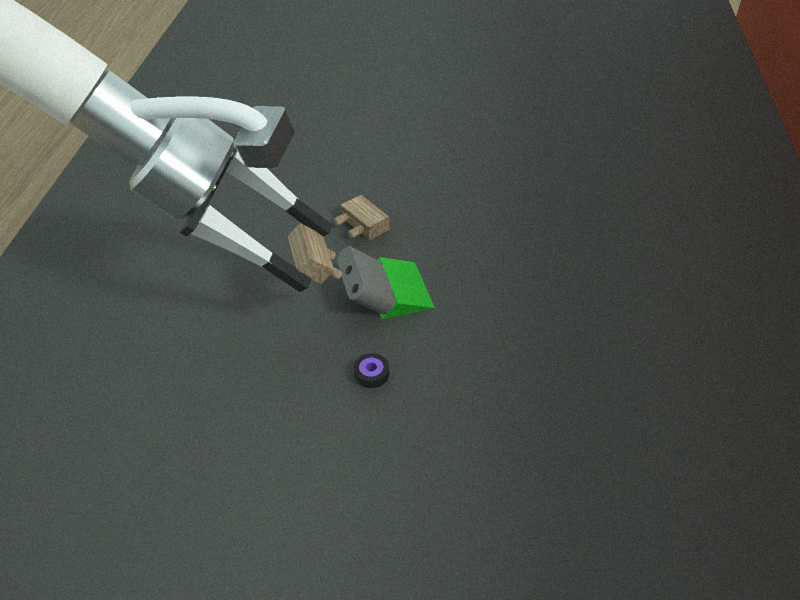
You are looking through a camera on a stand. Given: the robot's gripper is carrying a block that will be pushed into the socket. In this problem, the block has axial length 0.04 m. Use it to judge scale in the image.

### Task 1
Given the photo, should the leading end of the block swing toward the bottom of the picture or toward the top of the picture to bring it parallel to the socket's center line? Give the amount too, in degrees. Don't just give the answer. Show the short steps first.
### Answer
Leading end at (335, 265)
30 mm back along its center line: (307, 251)
If it were straight, that would be at (307, 251)
The difference has a component of 0.1 px toward the top of the picture
At about 1.25 px/mm, that's 0.1 / 1.25 = 0.1 mm
Its back end leans asin(0.1 / 30) = 0° that way
Final answer: 0 degrees
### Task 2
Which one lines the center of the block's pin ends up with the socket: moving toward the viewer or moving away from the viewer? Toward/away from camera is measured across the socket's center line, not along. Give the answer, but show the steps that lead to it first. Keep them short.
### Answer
Leading end at (335, 265), socket at (351, 279)
Gap along the axis ≈ 22.6 mm
Pushed straight in, it lands at (356, 275)
Its miss has a component of 2.4 px toward the viewer
Scale that way ≈ 0.68 px/mm
Offset = 2.4 / 0.68 = 3.5 mm
Final answer: away
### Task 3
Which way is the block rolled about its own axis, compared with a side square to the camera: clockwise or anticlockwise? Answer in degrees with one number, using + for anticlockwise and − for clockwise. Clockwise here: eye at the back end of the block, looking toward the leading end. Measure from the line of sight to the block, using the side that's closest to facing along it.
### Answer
-30
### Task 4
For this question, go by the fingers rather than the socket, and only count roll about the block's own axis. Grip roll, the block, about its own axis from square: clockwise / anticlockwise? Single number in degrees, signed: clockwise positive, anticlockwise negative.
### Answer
-29
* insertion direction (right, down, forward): [0.70, 0.34, 0.63]
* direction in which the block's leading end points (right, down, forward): [0.70, 0.34, 0.63]
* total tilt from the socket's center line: 0 degrees
